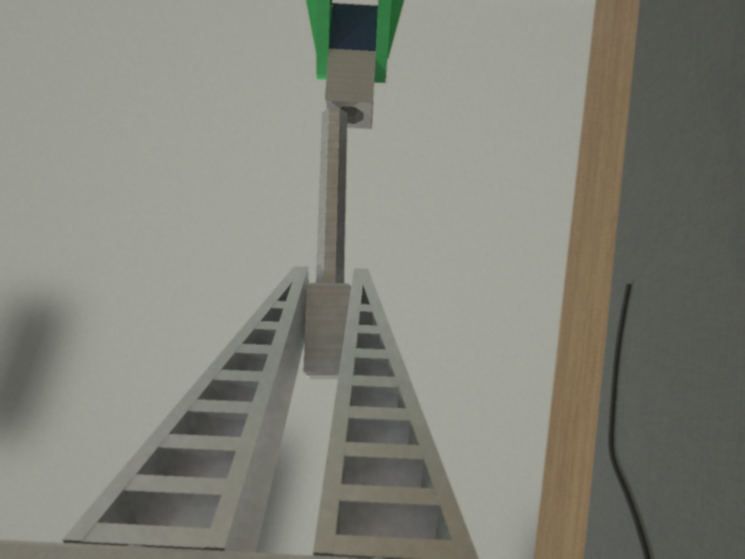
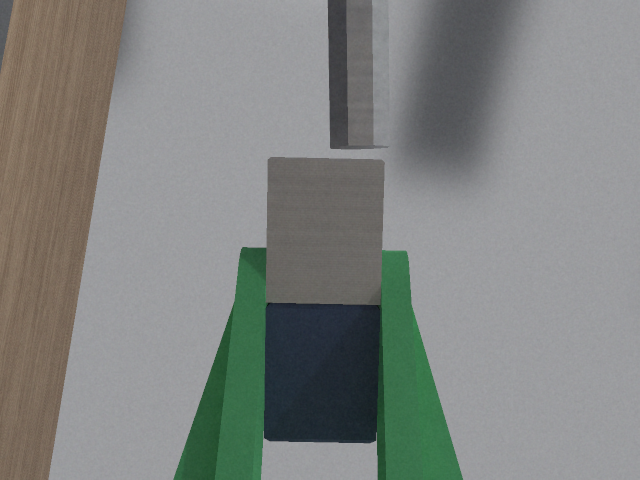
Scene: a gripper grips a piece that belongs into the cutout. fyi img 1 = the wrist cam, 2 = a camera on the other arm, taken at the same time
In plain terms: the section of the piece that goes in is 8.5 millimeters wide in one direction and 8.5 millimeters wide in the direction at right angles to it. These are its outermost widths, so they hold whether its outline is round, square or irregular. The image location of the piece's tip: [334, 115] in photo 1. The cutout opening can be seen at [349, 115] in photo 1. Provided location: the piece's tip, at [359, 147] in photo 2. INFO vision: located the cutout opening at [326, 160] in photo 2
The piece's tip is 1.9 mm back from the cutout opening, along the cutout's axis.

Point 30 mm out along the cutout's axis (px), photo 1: [344, 194]
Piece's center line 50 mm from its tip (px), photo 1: [331, 255]
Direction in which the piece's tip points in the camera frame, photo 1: [0.00, -0.96, 0.28]
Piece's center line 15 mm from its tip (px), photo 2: [358, 42]
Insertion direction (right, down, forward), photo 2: [-0.02, 1.00, 0.08]
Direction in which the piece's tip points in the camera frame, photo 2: [0.02, 1.00, 0.08]
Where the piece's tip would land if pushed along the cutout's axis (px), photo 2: [358, 160]
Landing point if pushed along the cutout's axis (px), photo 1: [335, 110]
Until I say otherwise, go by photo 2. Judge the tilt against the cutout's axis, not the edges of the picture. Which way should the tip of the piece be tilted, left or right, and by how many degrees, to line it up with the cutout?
Left, 2 degrees
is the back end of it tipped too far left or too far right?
left
